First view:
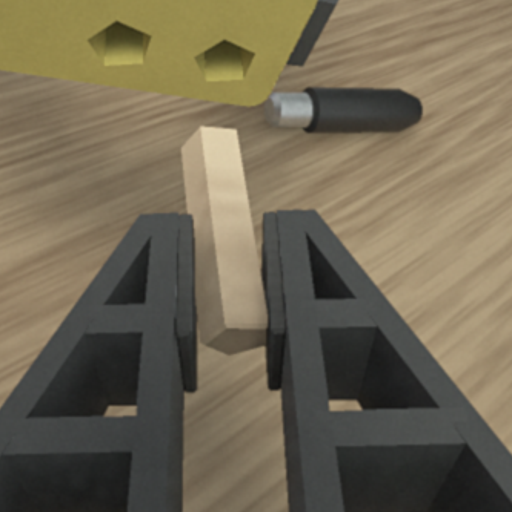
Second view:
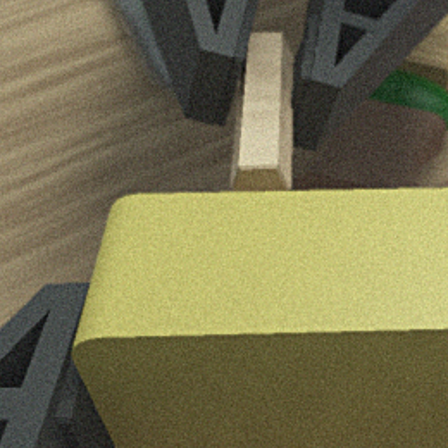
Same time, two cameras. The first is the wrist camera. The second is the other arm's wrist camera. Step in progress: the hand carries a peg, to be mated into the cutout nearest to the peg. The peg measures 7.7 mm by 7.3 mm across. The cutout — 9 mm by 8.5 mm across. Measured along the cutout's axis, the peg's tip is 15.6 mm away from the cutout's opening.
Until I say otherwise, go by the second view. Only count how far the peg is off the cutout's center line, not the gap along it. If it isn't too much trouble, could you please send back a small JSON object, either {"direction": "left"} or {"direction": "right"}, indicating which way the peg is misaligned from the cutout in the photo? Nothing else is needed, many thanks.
{"direction": "right"}
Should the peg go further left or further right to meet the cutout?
left
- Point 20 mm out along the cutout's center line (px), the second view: [237, 160]
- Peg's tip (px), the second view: [259, 184]
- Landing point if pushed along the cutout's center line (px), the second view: [249, 288]
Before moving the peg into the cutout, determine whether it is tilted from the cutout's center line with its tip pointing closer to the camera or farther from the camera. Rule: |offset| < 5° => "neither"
neither
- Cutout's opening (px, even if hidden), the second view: [220, 289]
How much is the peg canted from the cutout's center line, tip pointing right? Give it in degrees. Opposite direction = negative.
2
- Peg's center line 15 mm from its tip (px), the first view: [225, 242]
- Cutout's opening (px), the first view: [224, 62]
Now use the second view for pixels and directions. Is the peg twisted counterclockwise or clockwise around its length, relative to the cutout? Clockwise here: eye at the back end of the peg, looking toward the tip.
Counterclockwise
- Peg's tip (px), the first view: [211, 142]
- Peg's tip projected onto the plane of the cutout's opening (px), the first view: [204, 58]
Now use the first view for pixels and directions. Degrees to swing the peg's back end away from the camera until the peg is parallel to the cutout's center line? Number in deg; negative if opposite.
0
